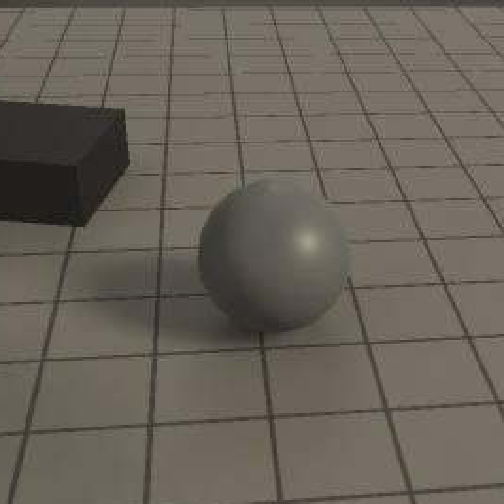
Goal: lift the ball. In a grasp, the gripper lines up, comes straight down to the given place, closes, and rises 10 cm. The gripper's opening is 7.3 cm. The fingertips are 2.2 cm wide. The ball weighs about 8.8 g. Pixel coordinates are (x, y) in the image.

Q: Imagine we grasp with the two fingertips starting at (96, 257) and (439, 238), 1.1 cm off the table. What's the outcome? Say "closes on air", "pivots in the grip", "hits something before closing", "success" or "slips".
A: success
